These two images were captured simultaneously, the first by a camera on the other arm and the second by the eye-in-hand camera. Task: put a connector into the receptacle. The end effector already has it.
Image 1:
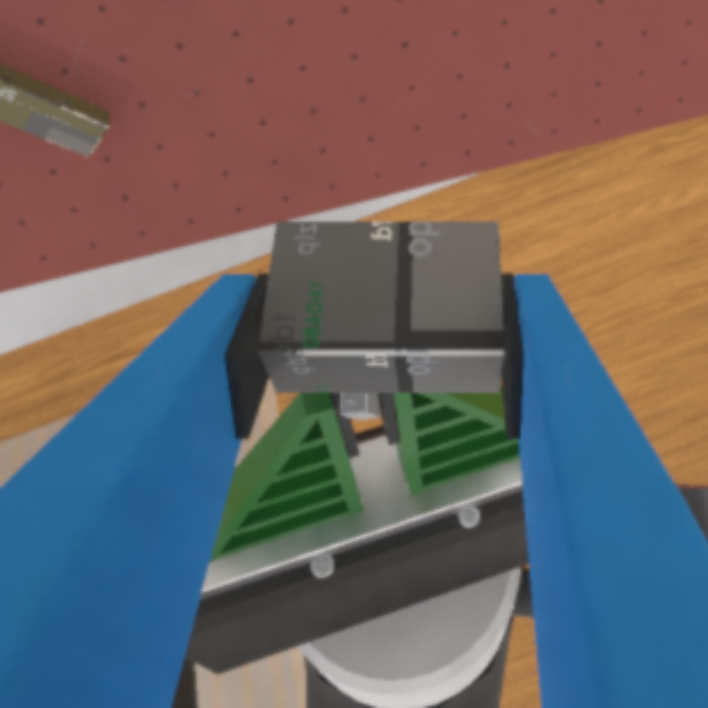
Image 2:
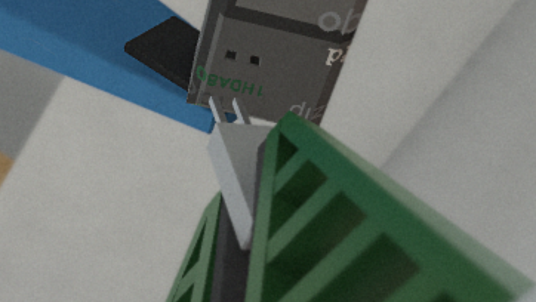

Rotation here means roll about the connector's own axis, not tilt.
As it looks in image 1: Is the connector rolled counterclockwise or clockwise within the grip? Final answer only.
Clockwise

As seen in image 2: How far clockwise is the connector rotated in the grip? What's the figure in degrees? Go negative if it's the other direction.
-13

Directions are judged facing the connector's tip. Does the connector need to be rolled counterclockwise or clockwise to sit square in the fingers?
Counterclockwise
